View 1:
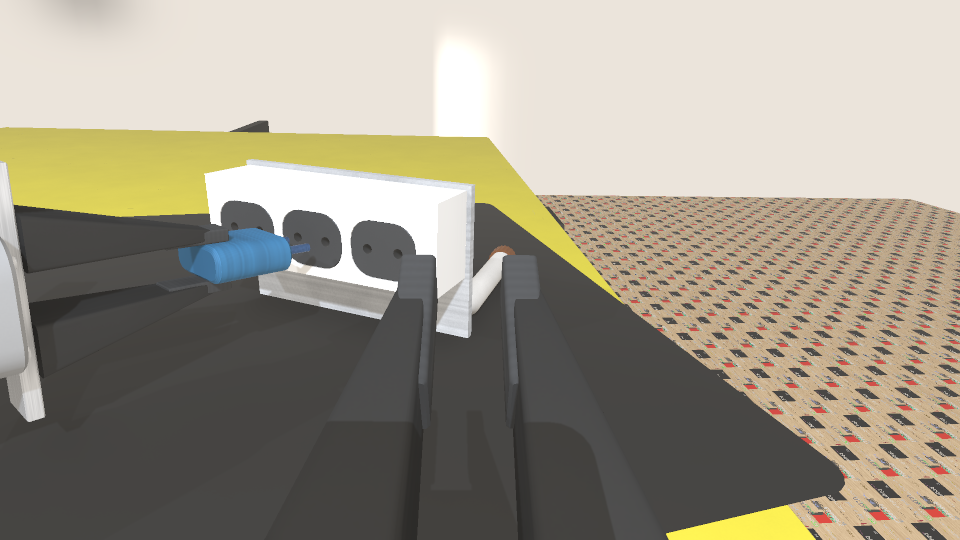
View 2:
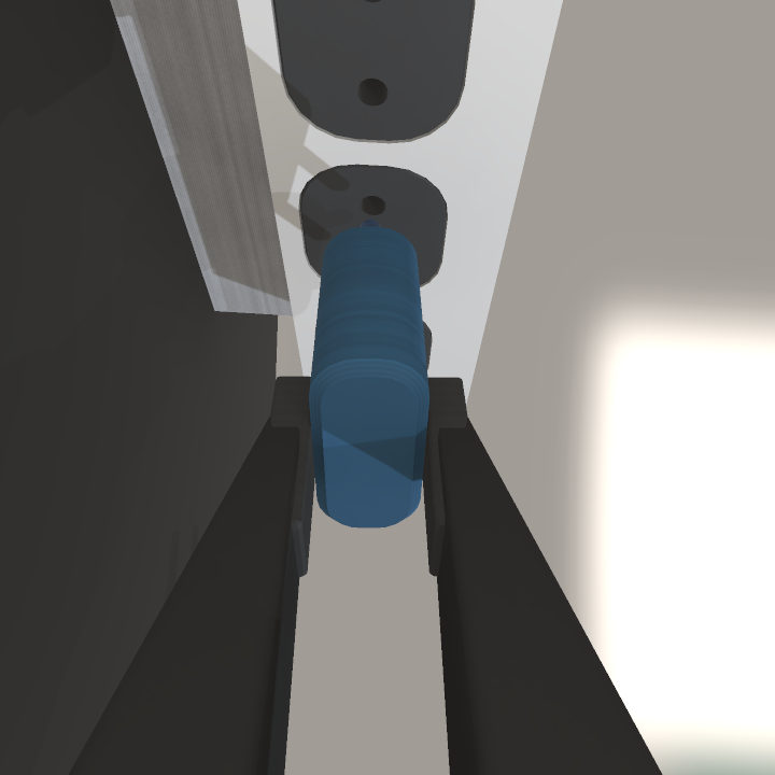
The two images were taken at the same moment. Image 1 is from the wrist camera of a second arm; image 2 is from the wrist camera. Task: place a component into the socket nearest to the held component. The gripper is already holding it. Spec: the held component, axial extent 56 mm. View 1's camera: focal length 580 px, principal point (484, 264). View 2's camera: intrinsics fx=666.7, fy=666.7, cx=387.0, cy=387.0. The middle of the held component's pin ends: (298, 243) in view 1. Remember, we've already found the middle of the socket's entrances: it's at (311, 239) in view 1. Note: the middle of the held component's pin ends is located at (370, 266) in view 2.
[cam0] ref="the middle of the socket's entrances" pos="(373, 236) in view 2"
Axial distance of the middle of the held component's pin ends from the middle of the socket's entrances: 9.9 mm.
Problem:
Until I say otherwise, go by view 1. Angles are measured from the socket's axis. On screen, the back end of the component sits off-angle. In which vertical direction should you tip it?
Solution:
Down
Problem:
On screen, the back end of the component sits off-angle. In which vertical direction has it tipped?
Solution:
Up
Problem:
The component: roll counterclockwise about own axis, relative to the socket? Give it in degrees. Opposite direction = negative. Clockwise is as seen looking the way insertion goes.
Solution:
0.0
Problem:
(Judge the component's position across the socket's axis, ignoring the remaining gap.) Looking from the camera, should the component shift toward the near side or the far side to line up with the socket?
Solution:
Near side
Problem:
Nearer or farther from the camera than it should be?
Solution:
farther
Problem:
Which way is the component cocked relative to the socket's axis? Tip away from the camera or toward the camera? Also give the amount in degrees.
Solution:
toward, 13.0 deg
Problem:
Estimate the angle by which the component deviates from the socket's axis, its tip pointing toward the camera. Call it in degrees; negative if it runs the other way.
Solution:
+13.0
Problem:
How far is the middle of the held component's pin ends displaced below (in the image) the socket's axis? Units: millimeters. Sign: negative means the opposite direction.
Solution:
-0.6
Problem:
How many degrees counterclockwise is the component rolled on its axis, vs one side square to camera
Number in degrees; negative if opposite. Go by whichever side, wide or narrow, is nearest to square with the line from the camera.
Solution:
-17.0
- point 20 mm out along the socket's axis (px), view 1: (287, 249)
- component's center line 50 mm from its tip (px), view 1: (209, 258)
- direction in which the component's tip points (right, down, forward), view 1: [0.62, -0.17, 0.77]
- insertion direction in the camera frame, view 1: [0.38, -0.29, 0.88]
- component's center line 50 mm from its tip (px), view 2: (369, 431)
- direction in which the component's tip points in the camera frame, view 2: [-0.02, -0.68, 0.73]
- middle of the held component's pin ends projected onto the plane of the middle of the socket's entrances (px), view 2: (373, 232)
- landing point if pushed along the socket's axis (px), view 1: (309, 239)
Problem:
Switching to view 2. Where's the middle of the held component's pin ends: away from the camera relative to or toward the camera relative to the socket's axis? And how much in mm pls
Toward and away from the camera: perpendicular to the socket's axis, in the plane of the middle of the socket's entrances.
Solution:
toward, 1.2 mm
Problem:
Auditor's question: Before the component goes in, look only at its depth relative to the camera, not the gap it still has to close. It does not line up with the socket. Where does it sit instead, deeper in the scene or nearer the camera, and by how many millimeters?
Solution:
Nearer the camera, 1.2 mm
